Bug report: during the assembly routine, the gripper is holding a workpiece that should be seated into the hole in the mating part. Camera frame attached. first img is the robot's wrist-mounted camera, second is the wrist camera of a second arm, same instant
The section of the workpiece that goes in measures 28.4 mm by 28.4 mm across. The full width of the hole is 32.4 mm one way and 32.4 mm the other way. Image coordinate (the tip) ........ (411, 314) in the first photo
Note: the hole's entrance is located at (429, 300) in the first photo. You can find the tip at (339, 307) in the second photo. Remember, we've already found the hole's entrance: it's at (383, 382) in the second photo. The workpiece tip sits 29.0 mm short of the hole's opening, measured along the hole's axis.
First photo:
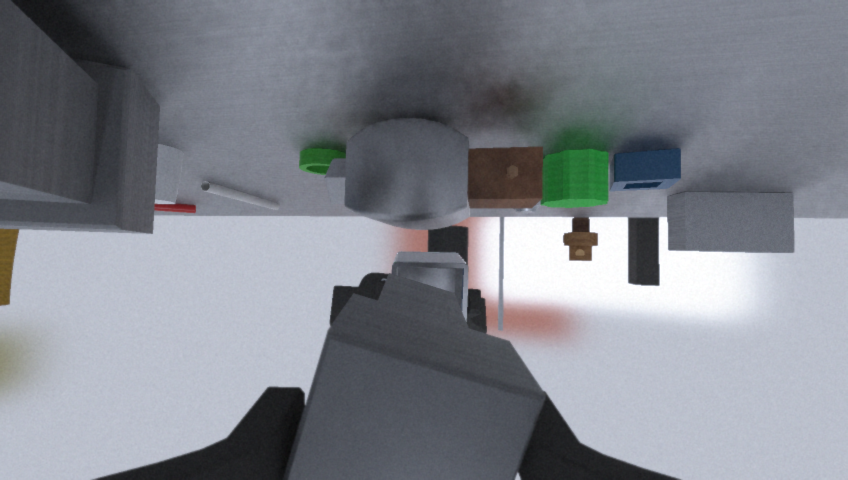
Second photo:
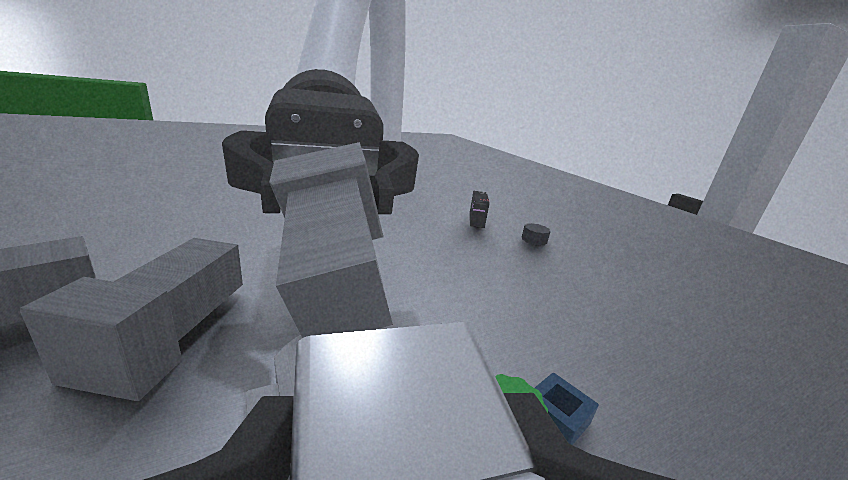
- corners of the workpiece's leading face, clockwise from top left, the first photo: (389, 272), (454, 292), (433, 355), (369, 336)
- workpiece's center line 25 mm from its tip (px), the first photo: (410, 337)
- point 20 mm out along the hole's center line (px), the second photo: (372, 322)
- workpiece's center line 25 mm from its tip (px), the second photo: (335, 258)
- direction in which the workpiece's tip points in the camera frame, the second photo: [0.25, 0.54, -0.80]
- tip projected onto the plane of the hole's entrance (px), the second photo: (347, 391)
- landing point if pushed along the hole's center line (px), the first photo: (412, 296)
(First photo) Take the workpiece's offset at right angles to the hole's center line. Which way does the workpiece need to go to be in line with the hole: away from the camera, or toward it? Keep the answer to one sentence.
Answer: It needs to go away from the camera.
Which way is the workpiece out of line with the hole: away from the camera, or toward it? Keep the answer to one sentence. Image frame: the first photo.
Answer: It is out of line toward the camera.
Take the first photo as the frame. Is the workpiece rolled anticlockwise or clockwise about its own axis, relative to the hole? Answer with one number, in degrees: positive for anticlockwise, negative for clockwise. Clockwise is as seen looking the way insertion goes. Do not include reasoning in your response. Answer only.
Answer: -16
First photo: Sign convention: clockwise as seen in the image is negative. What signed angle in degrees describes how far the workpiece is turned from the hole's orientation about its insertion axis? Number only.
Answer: -16
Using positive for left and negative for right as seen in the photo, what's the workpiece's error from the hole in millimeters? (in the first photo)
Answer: +8 mm
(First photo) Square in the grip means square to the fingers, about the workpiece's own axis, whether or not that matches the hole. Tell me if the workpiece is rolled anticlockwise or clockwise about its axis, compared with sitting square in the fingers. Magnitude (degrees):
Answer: 16° clockwise
